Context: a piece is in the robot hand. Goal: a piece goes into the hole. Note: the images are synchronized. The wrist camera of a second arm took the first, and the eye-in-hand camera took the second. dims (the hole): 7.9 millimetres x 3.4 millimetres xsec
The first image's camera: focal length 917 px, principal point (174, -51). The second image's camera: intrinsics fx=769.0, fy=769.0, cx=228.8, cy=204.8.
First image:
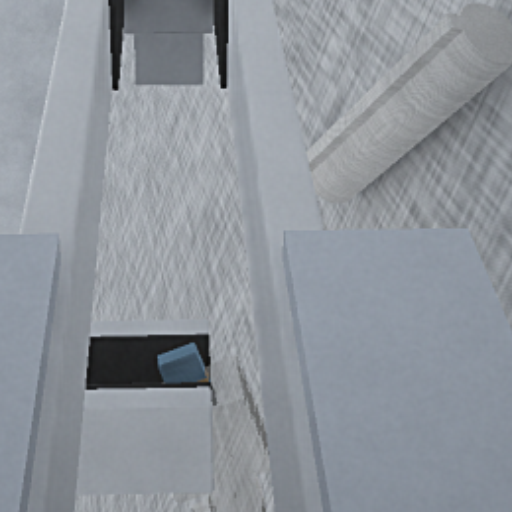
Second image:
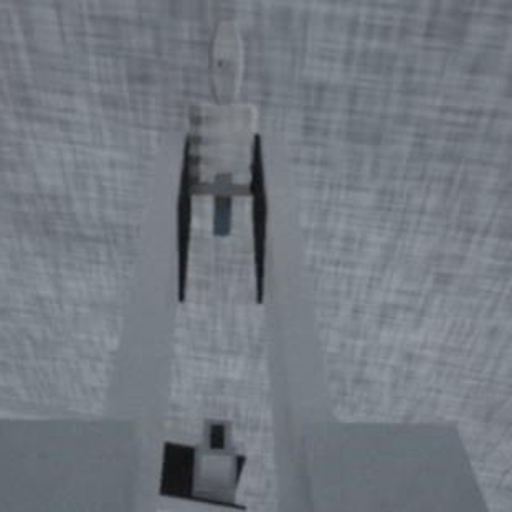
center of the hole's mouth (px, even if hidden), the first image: (169, 78)
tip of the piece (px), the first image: (176, 354)
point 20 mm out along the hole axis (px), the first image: (170, 182)
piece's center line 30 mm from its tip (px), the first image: (229, 481)
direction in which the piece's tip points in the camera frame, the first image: [-0.34, -0.91, -0.22]
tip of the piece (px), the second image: (222, 233)
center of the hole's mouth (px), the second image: (217, 435)
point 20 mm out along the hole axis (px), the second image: (222, 369)
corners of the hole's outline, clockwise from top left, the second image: (210, 423), (225, 424), (224, 448), (209, 447)
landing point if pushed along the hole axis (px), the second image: (209, 433)
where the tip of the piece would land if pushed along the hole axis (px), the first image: (173, 82)
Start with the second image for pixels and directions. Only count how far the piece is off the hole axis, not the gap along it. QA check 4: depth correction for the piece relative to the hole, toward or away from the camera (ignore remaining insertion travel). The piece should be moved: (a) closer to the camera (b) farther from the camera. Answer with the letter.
a
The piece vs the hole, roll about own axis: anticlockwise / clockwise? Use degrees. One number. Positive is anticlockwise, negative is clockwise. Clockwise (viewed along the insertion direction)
-4
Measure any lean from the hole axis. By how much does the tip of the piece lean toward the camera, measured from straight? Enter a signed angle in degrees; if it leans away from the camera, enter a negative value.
19°
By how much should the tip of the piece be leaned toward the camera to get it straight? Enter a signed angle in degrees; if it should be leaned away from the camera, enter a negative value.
-19°
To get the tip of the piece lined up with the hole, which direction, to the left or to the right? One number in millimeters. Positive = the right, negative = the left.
2
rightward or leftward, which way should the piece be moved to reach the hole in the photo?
rightward
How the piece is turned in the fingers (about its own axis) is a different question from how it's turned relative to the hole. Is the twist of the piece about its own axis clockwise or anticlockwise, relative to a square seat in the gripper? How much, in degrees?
clockwise, 5°
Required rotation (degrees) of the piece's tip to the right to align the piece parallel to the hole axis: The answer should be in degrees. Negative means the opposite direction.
-3
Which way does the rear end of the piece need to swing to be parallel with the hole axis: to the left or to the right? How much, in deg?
right, 3°
